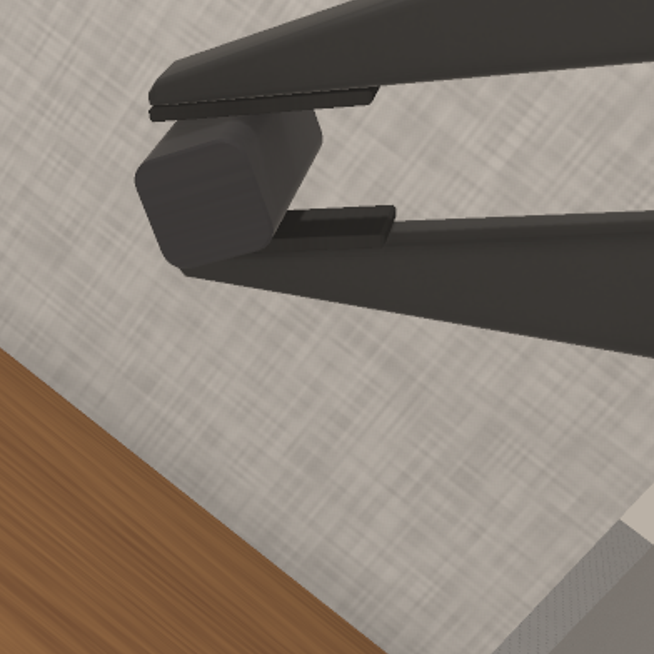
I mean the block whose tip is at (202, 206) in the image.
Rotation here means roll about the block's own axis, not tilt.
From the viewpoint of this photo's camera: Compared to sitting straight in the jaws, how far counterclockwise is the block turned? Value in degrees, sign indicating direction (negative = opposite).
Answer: 13
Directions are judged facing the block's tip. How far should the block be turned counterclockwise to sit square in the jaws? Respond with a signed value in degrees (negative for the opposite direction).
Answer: -13
